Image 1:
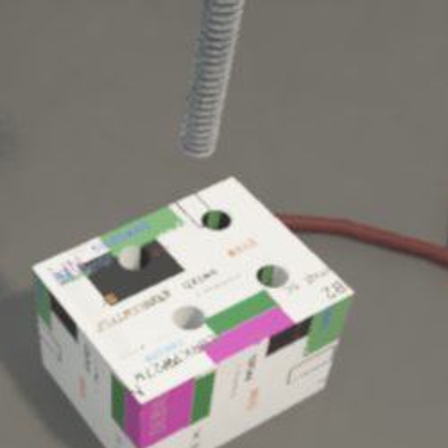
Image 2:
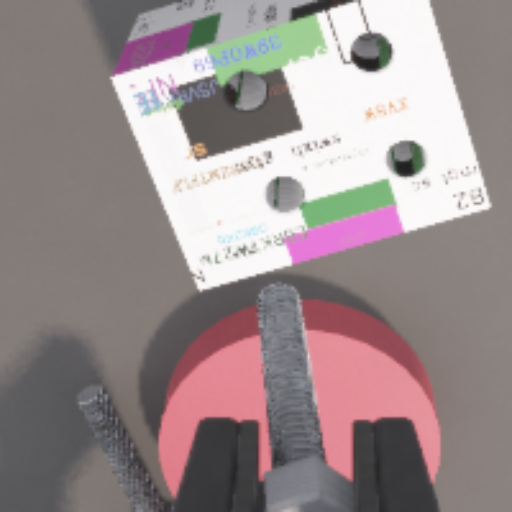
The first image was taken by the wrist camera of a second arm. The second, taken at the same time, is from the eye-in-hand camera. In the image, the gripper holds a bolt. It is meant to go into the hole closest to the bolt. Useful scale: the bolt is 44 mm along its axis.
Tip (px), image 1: (197, 147)
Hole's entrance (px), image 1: (188, 316)
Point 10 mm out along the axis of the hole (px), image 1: (191, 281)
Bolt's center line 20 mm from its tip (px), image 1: (217, 33)
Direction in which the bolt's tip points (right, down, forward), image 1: [-0.08, 0.59, 0.80]
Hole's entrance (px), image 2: (284, 195)
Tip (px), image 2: (278, 301)
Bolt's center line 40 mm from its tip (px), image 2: (304, 507)
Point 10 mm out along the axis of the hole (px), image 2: (283, 224)
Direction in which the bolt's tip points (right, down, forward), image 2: [-0.09, -0.34, 0.94]
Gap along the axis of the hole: 38.3 mm
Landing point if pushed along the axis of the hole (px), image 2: (283, 175)
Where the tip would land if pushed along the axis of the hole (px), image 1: (183, 303)
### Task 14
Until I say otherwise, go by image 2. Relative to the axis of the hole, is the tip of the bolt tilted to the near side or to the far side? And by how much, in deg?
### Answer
Far side, 1.5 degrees
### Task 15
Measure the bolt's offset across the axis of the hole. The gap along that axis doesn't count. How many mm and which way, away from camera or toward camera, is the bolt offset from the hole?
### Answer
3.6 mm toward the camera.
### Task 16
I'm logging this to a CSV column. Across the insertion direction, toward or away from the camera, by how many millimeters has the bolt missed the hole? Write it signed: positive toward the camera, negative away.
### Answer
3.6
